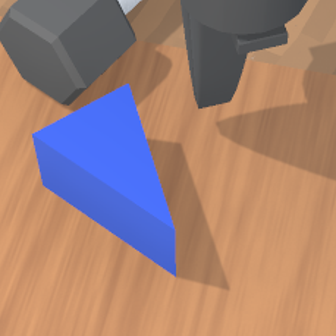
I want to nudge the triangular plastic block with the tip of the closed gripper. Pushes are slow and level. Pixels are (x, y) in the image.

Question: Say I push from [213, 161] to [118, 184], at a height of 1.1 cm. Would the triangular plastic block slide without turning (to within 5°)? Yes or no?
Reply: Yes
